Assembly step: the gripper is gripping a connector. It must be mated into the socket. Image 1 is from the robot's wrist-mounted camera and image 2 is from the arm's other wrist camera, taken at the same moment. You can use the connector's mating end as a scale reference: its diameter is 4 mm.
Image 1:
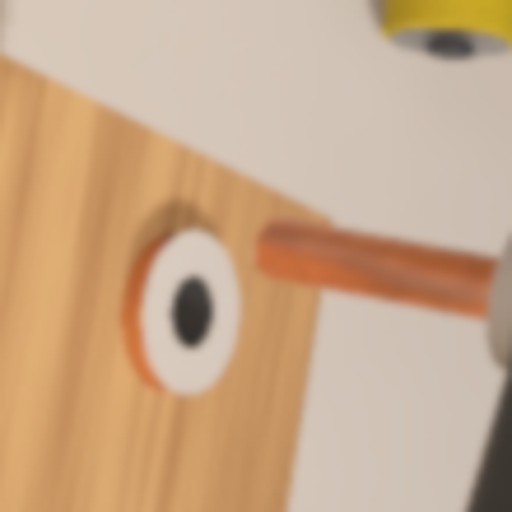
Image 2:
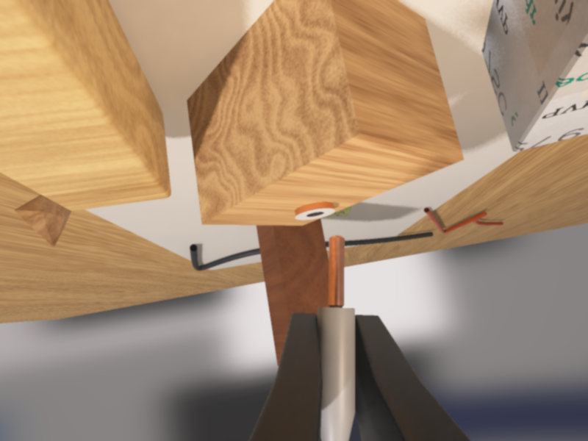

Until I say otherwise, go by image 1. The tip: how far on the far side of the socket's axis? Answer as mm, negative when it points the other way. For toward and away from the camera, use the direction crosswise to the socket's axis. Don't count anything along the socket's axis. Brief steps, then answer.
Image 1: tip at (264, 245), socket at (192, 312)
Image 2: tip at (336, 236), socket at (315, 214)
Let g be the gap along the axis, d the offset away from image 1's camera, and s the offset downward in image 1
s ≈ -4.3 mm
In image 1 it looks 4.4 mm out along the axis: 0.81 g + 0.58 d + 0.01 s = 4.4
In image 2 it looks 4.5 mm across the axis (right is positive): -0.52 d - 0.86 s = 4.5
Solving: g = 6.6 mm, d = -1.5 mm
Answer: -1.5

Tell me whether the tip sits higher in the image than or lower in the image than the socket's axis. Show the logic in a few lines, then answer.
Tip at (264, 245), socket at (192, 312)
Gap along the axis ≈ 6.6 mm
Pushed straight in, it lands at (179, 245)
Its miss has a component of 66.3 px up in the image
Scale that way ≈ 15.52 px/mm
Offset = 66.3 / 15.52 = 4.3 mm
Answer: Higher

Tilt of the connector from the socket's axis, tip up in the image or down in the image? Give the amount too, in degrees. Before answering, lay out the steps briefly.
Tip at (264, 245)
10 mm back along its center line: (403, 272)
If it were straight, that would be at (399, 243)
The difference has a component of 28.4 px down in the image
At about 16.17 px/mm, that's 28.4 / 16.17 = 1.8 mm
Its tail end leans asin(1.8 / 10) = 10° that way, so its tip points up in the image
Answer: Up, 10°

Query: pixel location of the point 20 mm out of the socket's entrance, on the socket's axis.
(458, 312)

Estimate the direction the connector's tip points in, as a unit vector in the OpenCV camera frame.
[-0.93, -0.12, 0.34]

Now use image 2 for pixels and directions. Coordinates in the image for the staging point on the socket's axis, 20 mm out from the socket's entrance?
(329, 291)

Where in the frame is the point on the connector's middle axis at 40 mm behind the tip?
(335, 402)

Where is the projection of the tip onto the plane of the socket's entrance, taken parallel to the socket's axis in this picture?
(332, 211)

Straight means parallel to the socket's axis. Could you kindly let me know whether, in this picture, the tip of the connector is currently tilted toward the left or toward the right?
The tip is tilted toward the right.

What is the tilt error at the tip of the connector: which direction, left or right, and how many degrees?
Right, 11°
